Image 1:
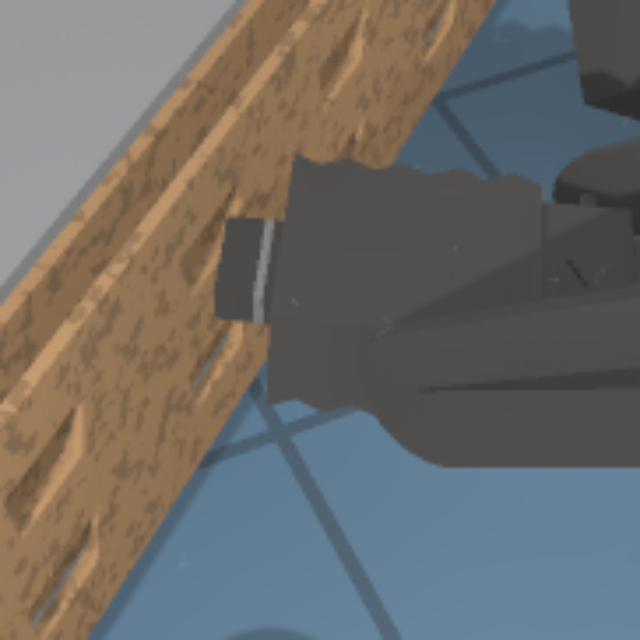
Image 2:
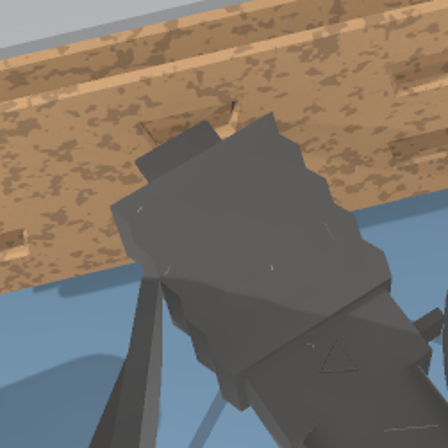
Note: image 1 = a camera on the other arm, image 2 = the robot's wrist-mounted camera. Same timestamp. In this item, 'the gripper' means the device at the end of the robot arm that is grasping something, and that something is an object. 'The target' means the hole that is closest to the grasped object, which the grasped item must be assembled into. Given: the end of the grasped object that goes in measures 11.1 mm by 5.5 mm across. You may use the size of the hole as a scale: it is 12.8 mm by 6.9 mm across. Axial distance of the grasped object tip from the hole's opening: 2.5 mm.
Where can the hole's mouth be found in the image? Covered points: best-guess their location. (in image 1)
(213, 242)

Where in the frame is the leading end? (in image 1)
(220, 270)

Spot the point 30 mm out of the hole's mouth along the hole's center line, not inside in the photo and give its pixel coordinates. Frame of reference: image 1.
(472, 338)

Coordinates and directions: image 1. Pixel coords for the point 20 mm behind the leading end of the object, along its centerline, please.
(408, 289)

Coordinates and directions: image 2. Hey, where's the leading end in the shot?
(172, 150)

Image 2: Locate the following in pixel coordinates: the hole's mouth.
(191, 128)

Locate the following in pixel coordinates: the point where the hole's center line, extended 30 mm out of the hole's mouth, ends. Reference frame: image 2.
(239, 331)

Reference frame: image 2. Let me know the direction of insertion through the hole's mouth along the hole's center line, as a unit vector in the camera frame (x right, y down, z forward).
[-0.20, -0.85, 0.49]

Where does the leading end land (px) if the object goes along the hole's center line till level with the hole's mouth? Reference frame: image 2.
(168, 134)

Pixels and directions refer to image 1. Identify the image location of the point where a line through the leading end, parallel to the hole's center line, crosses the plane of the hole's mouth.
(199, 262)

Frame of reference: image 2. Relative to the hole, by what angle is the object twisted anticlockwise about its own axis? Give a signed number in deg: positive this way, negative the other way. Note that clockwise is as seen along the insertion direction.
-1

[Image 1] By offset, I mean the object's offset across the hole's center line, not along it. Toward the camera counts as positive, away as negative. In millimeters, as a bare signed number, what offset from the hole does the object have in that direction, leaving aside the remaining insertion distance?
2

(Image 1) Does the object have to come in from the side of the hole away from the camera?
No
